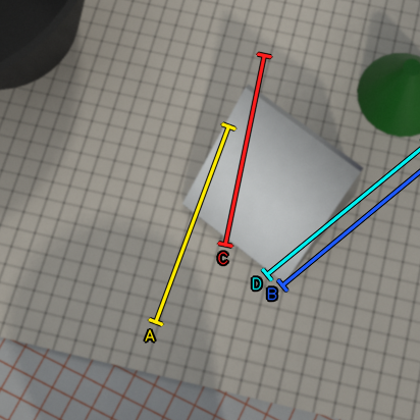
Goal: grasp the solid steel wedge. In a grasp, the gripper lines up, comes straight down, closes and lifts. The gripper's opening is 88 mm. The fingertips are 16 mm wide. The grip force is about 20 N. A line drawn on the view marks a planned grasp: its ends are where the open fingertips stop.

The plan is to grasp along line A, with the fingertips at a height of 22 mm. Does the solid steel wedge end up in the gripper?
No
